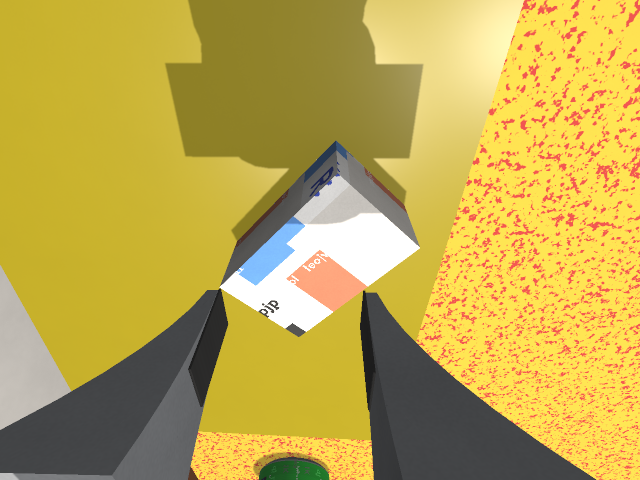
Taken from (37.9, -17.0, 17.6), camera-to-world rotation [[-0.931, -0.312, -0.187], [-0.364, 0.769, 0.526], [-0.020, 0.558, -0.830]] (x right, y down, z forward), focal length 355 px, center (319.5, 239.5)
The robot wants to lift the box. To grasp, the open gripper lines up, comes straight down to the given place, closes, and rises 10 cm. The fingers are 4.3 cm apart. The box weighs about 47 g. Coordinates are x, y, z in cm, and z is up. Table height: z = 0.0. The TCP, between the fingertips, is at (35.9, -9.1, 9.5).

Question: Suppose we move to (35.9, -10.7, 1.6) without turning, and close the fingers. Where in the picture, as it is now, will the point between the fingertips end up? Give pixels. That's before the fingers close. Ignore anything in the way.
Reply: (318, 166)

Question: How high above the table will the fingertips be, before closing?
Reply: 1.6 cm

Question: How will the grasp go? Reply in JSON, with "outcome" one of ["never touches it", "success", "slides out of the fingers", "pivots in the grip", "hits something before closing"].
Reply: {"outcome": "hits something before closing"}

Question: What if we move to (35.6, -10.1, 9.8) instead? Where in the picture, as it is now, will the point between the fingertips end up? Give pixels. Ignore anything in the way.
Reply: (314, 298)

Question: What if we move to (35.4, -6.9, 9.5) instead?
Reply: (286, 354)

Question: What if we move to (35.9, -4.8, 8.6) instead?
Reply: (260, 362)
